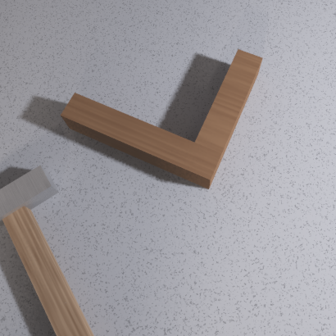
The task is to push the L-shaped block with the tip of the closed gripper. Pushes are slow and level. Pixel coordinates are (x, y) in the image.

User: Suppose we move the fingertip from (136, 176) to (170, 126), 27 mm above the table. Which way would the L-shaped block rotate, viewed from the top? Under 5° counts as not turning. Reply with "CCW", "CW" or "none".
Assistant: none
